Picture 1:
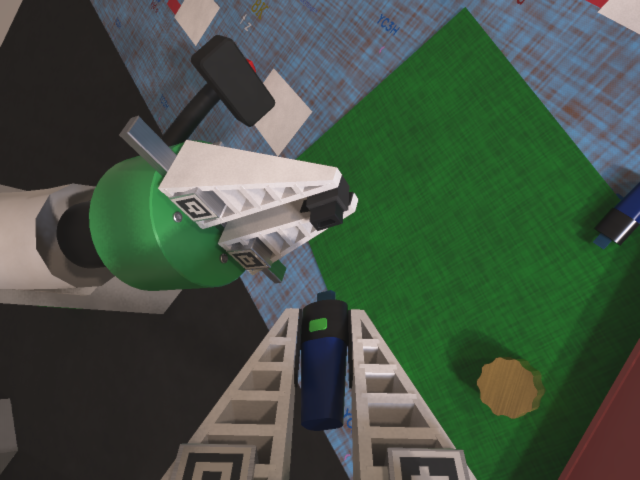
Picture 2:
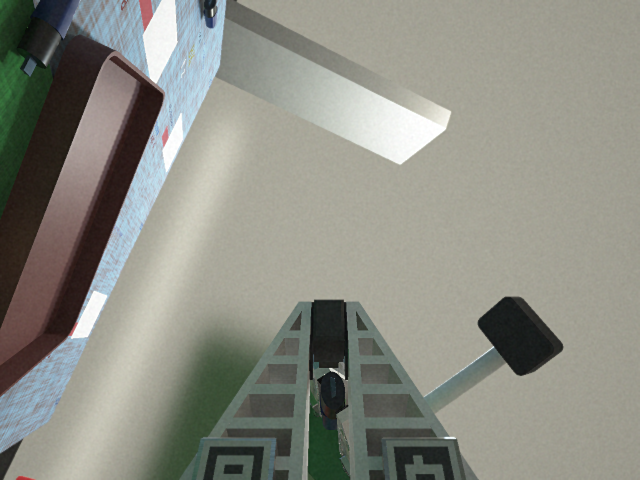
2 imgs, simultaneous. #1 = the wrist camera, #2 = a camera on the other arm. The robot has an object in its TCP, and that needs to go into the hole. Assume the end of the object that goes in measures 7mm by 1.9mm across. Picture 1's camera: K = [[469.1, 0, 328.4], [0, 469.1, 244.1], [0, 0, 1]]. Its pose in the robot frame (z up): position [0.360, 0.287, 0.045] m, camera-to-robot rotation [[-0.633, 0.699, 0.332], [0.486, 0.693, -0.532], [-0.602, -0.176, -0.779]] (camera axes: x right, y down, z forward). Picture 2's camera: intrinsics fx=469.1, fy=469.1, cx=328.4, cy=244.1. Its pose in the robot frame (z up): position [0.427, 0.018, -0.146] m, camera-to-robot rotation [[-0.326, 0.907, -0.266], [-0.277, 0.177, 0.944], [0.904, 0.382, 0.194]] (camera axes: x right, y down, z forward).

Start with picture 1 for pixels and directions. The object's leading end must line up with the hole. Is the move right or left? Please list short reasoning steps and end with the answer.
Tip at x=325, y=292, hole at x=326, y=223
Gap along the axis ≈ 35.3 mm
Pushed straight in, it lands at x=330, y=218
Its miss has a component of 4.4 px right
Scale that way ≈ 2.5 px/mm
Offset = 4.4 / 2.5 = 1.8 mm
Final answer: left
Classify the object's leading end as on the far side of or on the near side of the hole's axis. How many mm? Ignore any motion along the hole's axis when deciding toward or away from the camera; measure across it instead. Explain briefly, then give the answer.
Picture 1: tip at x=325, y=292, hole at x=326, y=223
Picture 2: tip at x=333, y=384, hole at x=328, y=352
Let g be the gap along the axis, d the offset away from picture 1's camera, and s the offset to the right in picture 1
s ≈ 1.8 mm
In picture 1 it looks 24.2 mm out along the axis: 0.75 g + 0.67 d = 24.2
In picture 2 it looks 1.8 mm across the axis (right is positive): -0.85 d - 0.52 s = 1.8
Solving: g = 35.1 mm, d = -3.2 mm
Final answer: near side, 3.2 mm
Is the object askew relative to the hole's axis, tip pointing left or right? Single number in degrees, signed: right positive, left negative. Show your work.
Tip at x=325, y=292
30 mm back along its center line: x=323, y=373
If it were straight, that would be at x=319, y=374
The difference has a component of 4.3 px right
At about 3.24 px/mm, that's 4.3 / 3.24 = 1.3 mm
Its rear end leans asin(1.3 / 30) = 2° that way, so its tip points left
Final answer: -2
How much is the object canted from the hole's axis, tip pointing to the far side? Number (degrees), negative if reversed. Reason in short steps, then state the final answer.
Tip at x=325, y=292
30 mm back along its center line: x=323, y=373
If it were straight, that would be at x=319, y=374
The difference has a component of 0.5 px to the near side
At about 1.35 px/mm, that's 0.5 / 1.35 = 0.4 mm
Its rear end leans asin(0.4 / 30) = 1° that way, so its tip points to the far side
Final answer: 1
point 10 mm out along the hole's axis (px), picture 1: x=324, y=242
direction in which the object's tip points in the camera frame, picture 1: [0.01, -0.77, 0.64]
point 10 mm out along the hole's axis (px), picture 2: x=328, y=365
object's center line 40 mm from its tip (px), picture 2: x=331, y=414
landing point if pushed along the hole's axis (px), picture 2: x=333, y=344
